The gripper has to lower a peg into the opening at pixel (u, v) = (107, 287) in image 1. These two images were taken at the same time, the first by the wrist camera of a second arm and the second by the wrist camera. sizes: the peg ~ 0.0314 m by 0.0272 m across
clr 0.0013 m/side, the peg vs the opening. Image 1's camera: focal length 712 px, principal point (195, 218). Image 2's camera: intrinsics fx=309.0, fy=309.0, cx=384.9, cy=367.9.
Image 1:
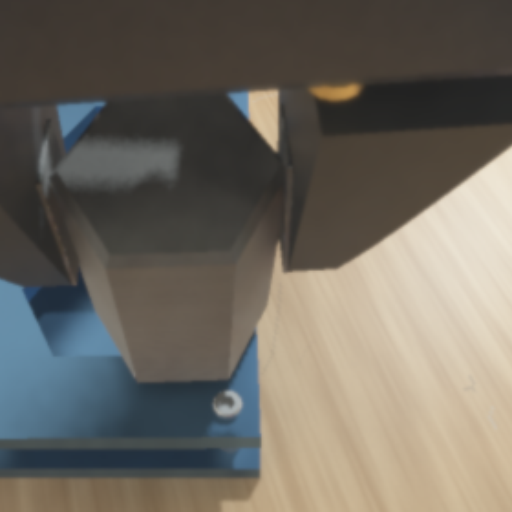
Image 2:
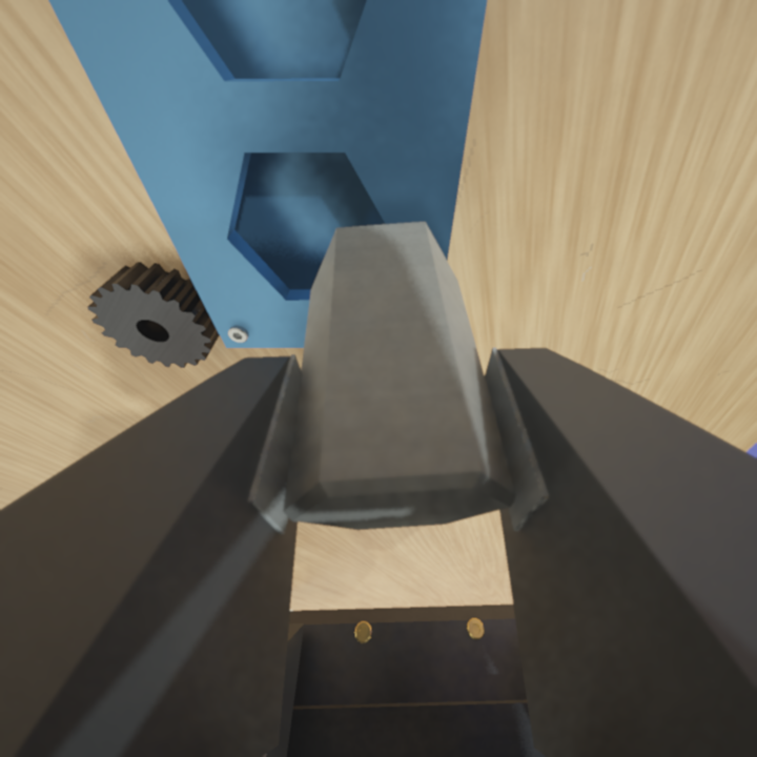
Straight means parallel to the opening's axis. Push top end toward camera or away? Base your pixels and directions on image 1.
away
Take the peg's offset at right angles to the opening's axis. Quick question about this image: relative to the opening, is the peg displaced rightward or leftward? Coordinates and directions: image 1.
It's displaced rightward.
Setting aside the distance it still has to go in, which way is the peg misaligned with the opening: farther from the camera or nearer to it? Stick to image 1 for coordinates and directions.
Nearer
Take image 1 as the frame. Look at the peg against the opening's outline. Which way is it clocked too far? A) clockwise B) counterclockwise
B
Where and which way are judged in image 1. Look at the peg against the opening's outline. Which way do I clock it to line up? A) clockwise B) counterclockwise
A
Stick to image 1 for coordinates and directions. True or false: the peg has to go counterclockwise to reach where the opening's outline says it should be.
False.
